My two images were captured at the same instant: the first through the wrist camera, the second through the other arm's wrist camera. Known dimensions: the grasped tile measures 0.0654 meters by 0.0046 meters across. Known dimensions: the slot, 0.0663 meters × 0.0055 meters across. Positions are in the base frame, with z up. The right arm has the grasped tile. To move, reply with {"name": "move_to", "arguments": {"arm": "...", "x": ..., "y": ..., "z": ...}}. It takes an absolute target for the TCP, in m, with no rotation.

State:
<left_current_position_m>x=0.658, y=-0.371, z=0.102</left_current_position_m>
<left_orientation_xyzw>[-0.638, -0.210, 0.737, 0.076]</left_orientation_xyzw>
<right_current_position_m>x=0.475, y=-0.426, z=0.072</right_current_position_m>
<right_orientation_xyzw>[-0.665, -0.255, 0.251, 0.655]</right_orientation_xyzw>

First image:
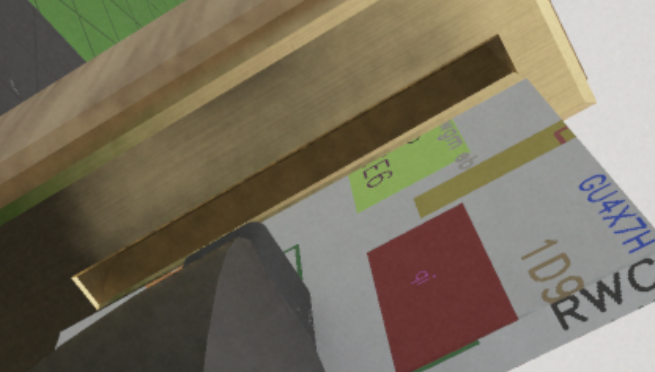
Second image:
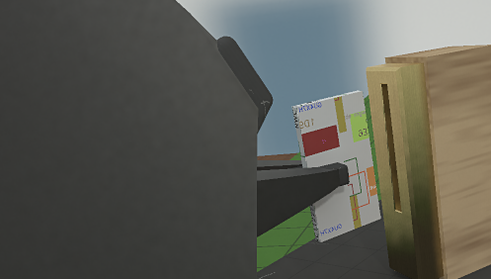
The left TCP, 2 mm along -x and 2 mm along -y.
{"name": "move_to", "arguments": {"arm": "left", "x": 0.656, "y": -0.373, "z": 0.102}}
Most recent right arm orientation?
[-0.665, -0.255, 0.251, 0.655]
